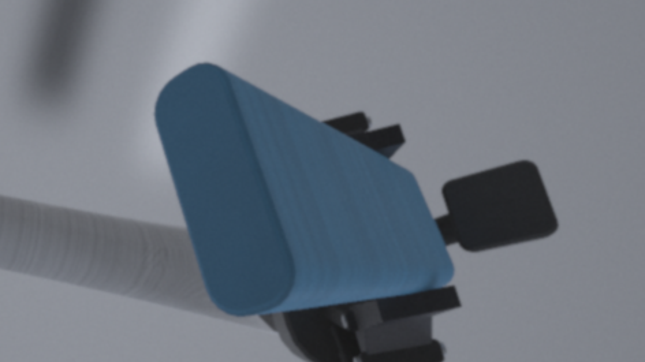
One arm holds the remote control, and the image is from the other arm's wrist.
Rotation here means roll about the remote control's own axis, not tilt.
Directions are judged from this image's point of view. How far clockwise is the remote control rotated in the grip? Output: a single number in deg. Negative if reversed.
-4
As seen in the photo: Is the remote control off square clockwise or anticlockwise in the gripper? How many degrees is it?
Anticlockwise, 4°
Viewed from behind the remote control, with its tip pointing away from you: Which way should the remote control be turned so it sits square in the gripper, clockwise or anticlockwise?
Anticlockwise
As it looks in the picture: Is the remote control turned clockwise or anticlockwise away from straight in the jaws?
Anticlockwise
